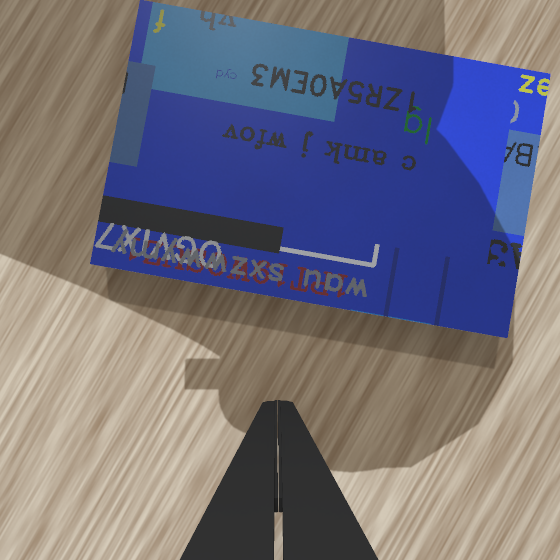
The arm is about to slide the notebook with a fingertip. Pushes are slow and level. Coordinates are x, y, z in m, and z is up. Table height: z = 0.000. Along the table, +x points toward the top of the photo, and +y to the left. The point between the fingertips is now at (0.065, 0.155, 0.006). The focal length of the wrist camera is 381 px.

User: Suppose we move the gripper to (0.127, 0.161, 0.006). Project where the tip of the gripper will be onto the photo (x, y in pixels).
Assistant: (258, 228)

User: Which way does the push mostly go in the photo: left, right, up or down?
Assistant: up

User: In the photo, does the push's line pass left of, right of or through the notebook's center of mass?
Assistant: Left of it

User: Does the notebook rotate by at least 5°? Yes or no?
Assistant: Yes

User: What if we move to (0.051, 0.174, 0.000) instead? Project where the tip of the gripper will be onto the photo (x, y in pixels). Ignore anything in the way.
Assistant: (223, 440)
